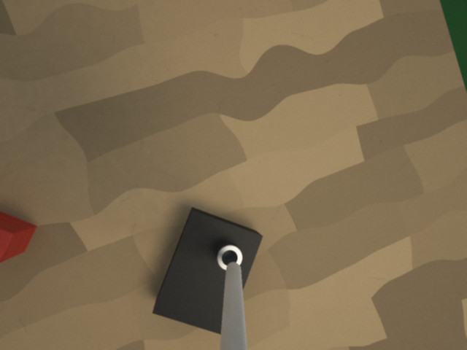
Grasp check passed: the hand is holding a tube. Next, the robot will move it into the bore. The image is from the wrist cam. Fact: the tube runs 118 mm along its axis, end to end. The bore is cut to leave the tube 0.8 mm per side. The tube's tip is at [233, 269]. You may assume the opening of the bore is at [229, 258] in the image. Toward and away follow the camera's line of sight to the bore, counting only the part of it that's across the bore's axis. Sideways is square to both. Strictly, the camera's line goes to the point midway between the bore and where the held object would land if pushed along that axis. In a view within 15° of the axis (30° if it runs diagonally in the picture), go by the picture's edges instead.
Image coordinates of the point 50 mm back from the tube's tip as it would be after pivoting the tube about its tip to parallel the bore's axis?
[251, 307]

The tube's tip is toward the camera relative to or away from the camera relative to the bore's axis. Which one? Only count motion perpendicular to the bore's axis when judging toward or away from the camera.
Away

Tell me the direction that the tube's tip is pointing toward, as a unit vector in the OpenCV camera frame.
[0.00, 0.00, 1.00]

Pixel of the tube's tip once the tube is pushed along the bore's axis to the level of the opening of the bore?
[230, 263]

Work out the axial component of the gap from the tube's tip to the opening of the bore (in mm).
12.3 mm

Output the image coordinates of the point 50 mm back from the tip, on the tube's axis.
[233, 309]

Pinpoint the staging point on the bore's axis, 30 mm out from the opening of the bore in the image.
[237, 274]

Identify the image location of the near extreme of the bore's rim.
[226, 250]

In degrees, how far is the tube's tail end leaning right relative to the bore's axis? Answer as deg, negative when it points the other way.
-8

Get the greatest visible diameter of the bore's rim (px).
17 px

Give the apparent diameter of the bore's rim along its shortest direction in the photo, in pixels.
16 px
